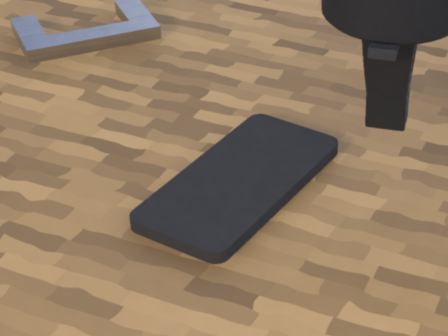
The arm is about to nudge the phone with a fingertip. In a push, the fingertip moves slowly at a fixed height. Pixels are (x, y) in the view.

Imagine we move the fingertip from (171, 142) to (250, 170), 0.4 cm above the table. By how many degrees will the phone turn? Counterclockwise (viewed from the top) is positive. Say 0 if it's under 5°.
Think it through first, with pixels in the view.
In the view, it goes mostly right.
The center of mass is at (240, 181).
The push's line passes above the center of mass.
Pushing right, above the center of mass, turns it clockwise.
Answer: -22
